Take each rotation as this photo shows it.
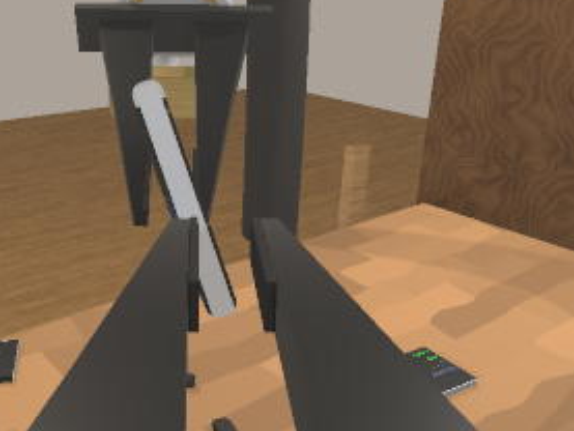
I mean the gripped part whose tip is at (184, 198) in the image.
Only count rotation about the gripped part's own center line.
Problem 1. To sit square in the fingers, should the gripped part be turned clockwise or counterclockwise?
Clockwise

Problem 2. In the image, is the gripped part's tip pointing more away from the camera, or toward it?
Toward

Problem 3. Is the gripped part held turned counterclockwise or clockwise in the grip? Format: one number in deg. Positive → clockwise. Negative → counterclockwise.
-20
